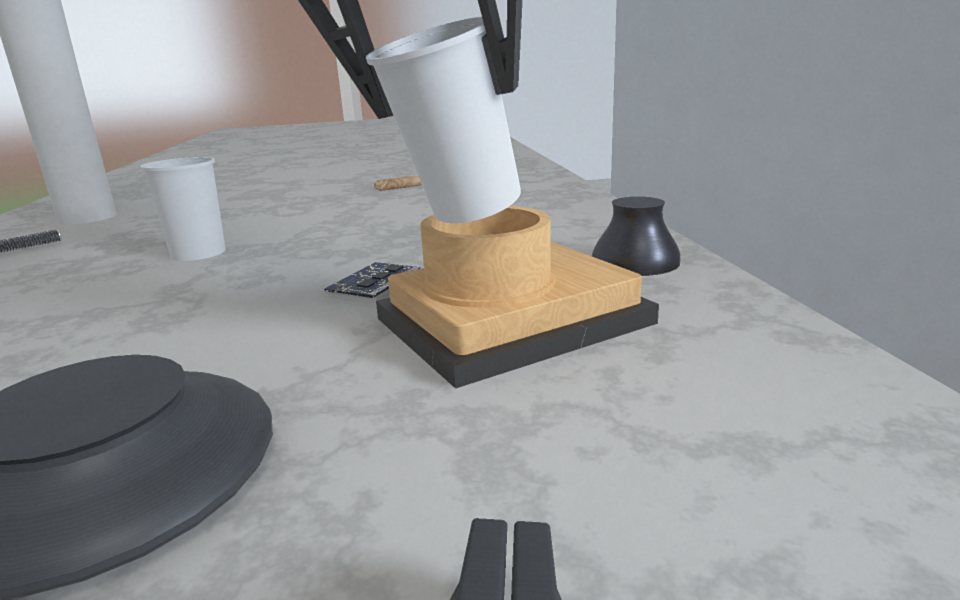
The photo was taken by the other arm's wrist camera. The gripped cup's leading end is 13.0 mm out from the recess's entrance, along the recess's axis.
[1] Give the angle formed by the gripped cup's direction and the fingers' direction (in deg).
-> 0
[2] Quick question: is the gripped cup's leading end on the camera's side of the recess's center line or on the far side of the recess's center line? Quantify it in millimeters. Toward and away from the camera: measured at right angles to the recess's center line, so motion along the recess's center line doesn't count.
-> 20.7 mm to the camera's side
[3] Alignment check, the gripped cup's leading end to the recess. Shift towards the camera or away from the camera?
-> Away
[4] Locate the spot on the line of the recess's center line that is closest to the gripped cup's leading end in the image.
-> (483, 190)
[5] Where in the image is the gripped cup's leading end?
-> (477, 201)
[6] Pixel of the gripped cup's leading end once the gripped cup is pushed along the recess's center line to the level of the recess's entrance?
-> (478, 233)
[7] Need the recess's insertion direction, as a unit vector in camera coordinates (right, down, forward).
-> [0.05, 0.93, 0.37]
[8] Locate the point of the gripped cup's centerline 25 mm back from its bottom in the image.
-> (459, 142)
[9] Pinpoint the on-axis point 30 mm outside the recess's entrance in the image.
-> (482, 150)
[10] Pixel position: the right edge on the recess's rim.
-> (539, 217)
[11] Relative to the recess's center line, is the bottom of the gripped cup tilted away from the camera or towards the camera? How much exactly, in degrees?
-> 10° away
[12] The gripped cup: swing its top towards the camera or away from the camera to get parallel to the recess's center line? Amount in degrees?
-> 10° away
